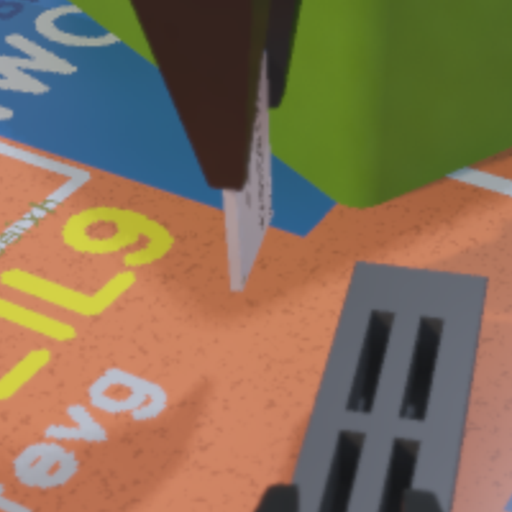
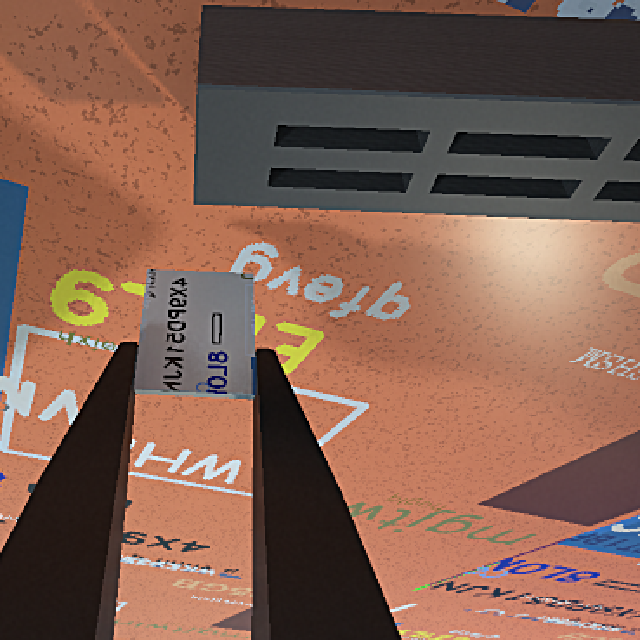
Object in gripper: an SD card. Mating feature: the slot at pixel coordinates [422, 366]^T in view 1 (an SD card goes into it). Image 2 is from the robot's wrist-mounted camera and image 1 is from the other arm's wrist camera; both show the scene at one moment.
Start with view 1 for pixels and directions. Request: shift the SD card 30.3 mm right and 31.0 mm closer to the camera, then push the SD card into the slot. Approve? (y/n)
Yes. It's already straight, so go ahead.
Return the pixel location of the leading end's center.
(252, 252)
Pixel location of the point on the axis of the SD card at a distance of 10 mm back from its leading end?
(249, 204)
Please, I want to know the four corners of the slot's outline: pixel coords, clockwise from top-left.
(420, 315), (444, 318), (424, 421), (398, 417)
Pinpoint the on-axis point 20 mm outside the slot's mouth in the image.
(432, 265)
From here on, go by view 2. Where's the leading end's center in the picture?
(200, 273)
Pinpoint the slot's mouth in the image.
(350, 138)
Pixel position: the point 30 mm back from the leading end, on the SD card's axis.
(194, 386)
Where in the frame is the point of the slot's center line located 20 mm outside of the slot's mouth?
(363, 218)
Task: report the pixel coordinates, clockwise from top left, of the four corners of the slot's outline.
(277, 124), (430, 130), (421, 152), (273, 146)
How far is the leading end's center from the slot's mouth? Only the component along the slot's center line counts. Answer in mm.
0.1 mm
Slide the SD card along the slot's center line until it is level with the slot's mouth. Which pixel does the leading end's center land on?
(200, 273)
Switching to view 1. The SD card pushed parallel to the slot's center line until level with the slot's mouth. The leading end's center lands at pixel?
(252, 252)
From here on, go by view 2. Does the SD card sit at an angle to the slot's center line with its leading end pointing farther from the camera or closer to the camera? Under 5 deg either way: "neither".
neither
